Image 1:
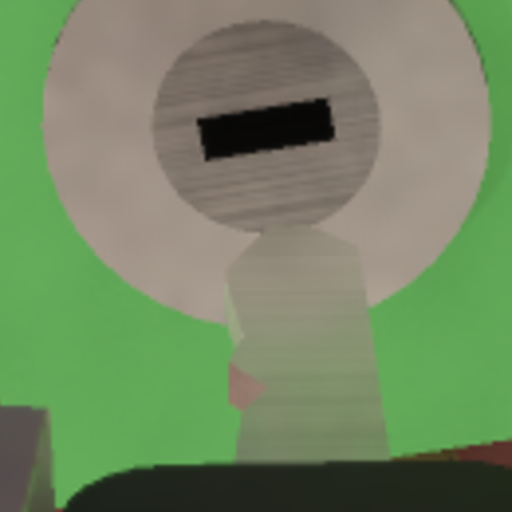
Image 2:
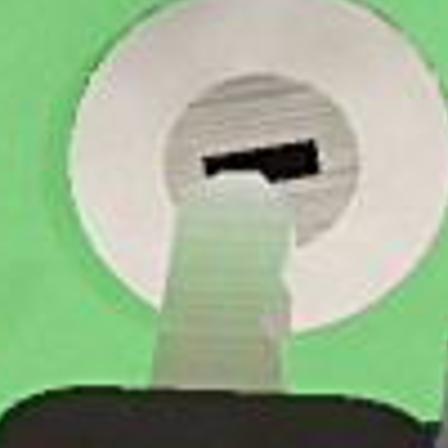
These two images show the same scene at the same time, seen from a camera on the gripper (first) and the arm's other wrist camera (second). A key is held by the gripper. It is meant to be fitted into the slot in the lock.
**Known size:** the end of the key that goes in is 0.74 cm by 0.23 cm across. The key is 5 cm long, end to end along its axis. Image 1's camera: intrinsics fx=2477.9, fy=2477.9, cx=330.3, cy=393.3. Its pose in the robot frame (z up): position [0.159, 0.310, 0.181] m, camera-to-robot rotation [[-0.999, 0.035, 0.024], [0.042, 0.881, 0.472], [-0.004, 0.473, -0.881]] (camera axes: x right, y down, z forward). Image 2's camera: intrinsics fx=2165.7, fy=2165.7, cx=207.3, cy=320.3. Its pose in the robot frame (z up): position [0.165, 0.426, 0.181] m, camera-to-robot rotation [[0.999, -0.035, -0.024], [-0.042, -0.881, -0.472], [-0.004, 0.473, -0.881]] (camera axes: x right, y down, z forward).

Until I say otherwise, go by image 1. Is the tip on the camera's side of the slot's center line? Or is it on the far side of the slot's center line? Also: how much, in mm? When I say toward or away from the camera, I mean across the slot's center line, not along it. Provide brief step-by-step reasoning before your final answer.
Image 1: tip at [288, 244], slot at [266, 129]
Image 2: tip at [241, 188], slot at [261, 165]
Let g be the gap along the axis, d the offset away from image 1's camera, and s the offset to the right in image 1
s ≈ 1.6 mm
In image 1 it looks 6.3 mm out along the axis: 0.38 g + 0.93 d - 0.01 s = 6.3
In image 2 it looks 1.4 mm out along the axis: 0.41 g - 0.91 d - 0.11 s = 1.4
Solving: g = 9.9 mm, d = 2.7 mm
=> 2.7 mm to the far side
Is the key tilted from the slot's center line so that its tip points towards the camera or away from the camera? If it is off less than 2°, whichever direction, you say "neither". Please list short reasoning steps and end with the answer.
If it were straight, the key would be seen about 25° from end-on
It's seen about 24° from end-on
Its back end leans 25 - 24 = 1° towards the camera, so its tip points away from the camera
=> neither
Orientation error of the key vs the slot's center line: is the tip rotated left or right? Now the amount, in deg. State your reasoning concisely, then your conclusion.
Tip at [288, 244]
20 mm back along its center line: [303, 413]
If it were straight, that would be at [280, 417]
The difference has a component of 22.6 px right
At about 20.66 px/mm, that's 22.6 / 20.66 = 1.1 mm
Its back end leans asin(1.1 / 20) = 3° that way, so its tip points left
=> 3° left
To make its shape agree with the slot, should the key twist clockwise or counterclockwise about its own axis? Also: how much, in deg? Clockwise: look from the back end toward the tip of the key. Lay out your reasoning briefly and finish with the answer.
Across its tip, its midline runs from [268, 244] to [308, 244]
Matched to the slot, that would run from [268, 248] to [308, 240]
So it's rolled about 11° clockwise
=> 11° counterclockwise
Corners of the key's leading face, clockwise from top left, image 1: [268, 225], [308, 225], [308, 263], [268, 263]
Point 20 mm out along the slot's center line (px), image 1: [255, 276]
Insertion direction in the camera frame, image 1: [0.00, -0.47, 0.88]
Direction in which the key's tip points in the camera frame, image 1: [-0.05, -0.46, 0.89]
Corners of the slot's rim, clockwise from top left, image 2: [201, 156], [315, 138], [321, 174], [208, 192]
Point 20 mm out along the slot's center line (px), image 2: [267, 302]
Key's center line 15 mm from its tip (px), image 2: [230, 300]
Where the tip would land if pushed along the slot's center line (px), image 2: [240, 127]
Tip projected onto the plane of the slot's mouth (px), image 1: [291, 174]
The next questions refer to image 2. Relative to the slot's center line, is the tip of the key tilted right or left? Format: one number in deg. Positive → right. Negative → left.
3
